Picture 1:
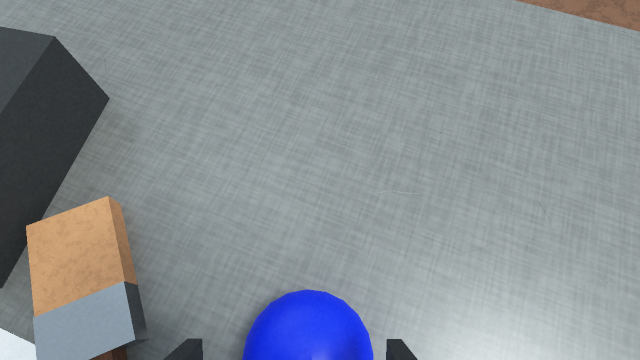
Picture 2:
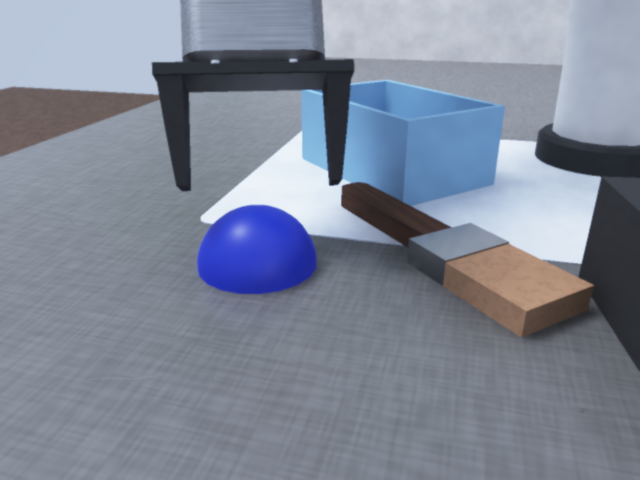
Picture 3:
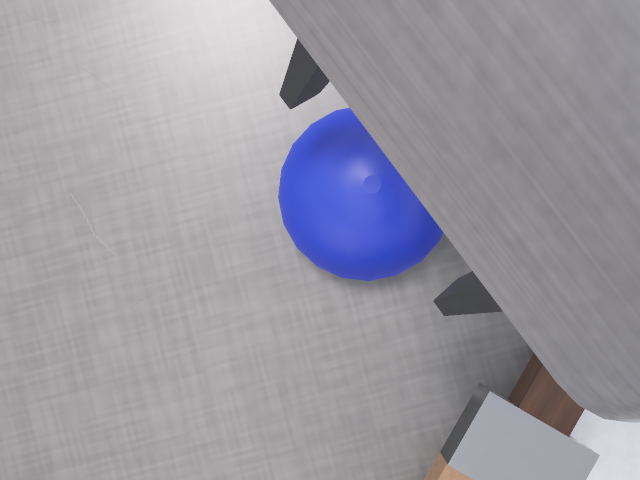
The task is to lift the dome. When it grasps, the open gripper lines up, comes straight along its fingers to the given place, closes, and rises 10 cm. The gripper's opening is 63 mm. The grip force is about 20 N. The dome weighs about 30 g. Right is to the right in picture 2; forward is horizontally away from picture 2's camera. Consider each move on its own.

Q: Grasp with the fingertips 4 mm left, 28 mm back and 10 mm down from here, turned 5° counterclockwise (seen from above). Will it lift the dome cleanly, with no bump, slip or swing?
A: No

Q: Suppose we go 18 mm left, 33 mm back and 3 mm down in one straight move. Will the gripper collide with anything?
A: No
